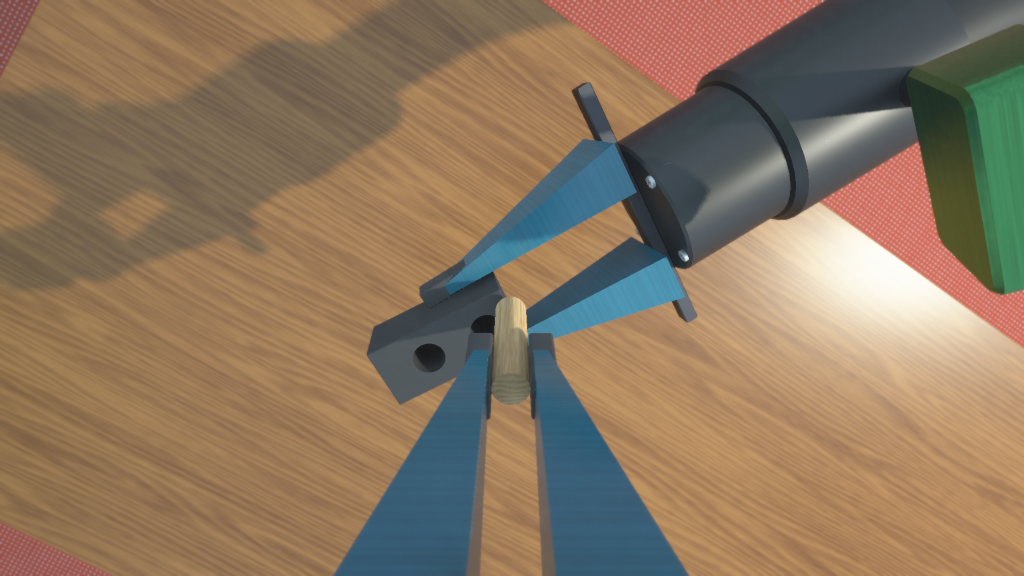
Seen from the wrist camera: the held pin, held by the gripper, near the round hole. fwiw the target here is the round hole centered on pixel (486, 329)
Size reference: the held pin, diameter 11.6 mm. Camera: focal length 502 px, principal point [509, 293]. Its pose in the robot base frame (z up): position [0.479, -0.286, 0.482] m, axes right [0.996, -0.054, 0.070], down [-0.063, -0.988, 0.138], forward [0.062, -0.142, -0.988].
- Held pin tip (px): [510, 310]
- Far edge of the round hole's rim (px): [491, 343]
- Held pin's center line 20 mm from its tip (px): [510, 337]
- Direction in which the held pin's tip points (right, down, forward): [0.00, -0.45, 0.89]
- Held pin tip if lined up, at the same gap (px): [487, 333]
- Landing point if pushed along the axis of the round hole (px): [509, 306]
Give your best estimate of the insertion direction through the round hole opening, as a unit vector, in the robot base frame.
[-0.06, 0.22, -0.97]
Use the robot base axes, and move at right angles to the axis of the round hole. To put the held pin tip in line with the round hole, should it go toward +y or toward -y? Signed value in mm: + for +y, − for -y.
-9.0
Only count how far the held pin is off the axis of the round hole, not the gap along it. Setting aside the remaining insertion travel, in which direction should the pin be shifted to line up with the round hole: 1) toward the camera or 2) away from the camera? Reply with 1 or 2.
2
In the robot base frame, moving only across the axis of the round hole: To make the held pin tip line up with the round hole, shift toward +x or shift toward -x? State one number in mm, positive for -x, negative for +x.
+9.3
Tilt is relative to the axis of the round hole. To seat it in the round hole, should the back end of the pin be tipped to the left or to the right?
right
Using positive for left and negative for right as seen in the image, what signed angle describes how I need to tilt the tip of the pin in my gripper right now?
9.8°
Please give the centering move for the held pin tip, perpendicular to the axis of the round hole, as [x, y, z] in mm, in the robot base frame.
[-9.3, -9.0, -1.4]
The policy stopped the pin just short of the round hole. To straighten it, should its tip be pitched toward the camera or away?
Its tip should be pitched away from the camera.
